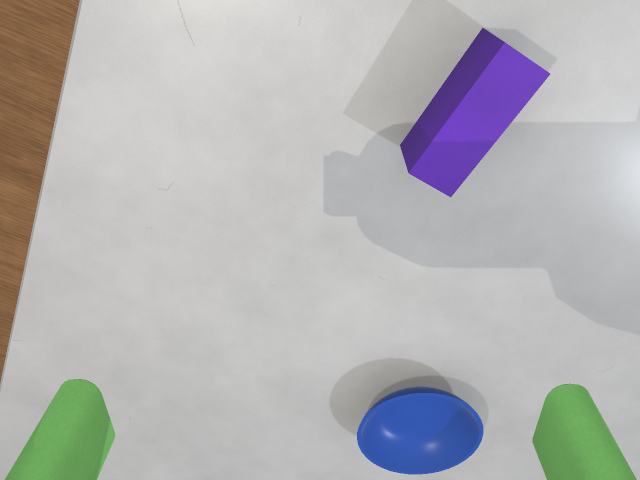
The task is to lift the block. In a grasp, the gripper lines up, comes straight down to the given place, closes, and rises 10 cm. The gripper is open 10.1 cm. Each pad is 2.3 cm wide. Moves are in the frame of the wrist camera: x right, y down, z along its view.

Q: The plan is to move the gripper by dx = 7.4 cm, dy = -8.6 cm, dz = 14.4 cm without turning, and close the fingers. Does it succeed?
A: Yes

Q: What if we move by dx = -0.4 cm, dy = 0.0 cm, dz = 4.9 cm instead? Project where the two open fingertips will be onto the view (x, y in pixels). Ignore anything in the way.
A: [157, 362] and [461, 364]

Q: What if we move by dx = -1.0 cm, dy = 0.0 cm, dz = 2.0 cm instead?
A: [105, 385] and [470, 389]

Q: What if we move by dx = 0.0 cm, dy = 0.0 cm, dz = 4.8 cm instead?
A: [169, 362] and [474, 365]

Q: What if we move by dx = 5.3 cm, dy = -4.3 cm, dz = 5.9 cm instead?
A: [328, 234] and [616, 235]

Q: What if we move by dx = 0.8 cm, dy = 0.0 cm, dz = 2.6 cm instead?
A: [172, 381] and [525, 384]

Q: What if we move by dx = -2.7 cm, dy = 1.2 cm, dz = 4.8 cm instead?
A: [89, 398] and [392, 401]

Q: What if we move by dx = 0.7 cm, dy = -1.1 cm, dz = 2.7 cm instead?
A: [170, 341] and [519, 344]
